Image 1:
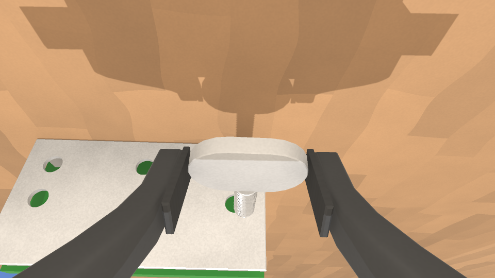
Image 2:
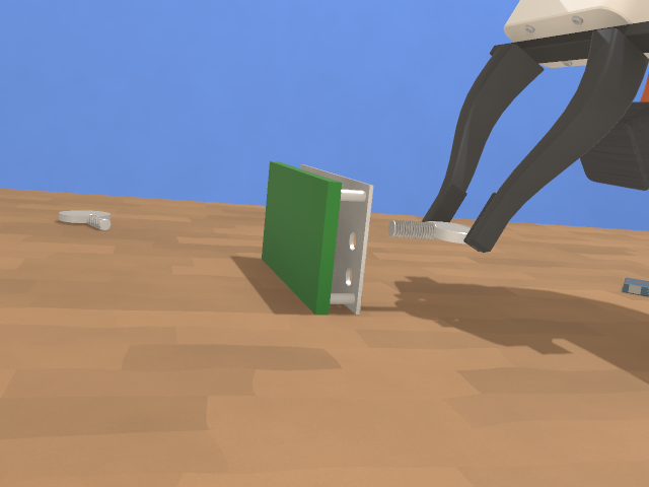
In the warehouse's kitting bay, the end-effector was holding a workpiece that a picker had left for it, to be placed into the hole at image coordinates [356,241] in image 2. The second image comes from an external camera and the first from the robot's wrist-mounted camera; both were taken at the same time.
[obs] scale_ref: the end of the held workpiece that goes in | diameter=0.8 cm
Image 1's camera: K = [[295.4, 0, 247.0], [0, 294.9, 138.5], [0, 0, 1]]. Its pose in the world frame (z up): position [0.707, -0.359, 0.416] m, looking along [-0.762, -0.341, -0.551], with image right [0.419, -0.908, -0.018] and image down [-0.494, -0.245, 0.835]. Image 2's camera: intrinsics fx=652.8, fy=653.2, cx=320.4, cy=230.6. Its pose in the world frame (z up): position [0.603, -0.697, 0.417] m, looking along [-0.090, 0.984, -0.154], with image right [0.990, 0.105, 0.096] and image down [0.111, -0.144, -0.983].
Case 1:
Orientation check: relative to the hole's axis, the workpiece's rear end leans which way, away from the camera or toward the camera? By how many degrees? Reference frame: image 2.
Toward, 1 degree
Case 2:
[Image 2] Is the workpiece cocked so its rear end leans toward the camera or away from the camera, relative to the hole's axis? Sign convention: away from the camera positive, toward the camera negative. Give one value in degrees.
-1
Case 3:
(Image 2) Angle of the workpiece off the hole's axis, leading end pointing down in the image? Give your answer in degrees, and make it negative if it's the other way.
-1
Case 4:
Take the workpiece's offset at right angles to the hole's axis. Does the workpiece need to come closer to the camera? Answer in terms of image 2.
No.
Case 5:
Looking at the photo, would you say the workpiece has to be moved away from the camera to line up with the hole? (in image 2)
Yes
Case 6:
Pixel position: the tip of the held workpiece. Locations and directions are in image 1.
(244, 207)
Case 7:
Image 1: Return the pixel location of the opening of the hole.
(234, 203)
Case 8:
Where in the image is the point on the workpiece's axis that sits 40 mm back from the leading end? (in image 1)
(249, 153)
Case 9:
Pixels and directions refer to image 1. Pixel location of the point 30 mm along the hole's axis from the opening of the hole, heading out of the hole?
(233, 171)
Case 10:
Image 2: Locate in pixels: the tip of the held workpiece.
(391, 228)
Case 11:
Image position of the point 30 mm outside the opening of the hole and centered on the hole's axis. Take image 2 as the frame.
(416, 243)
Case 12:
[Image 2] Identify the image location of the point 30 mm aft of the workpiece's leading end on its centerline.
(450, 232)
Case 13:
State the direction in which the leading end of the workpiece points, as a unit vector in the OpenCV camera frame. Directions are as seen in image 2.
[-0.95, -0.06, -0.29]
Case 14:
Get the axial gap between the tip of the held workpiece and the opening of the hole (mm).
14.4 mm
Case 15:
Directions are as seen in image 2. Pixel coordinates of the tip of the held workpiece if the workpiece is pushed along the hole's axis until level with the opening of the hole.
(361, 226)
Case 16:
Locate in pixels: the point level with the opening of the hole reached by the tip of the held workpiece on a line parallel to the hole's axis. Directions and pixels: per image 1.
(243, 220)
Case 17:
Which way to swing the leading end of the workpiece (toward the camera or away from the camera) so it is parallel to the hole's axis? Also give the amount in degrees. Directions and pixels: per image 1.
Away, 1 degree
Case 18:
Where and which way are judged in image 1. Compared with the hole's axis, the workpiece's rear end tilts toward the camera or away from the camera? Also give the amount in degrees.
Away, 1 degree
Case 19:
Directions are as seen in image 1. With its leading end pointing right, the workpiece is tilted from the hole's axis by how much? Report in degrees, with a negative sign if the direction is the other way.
-1
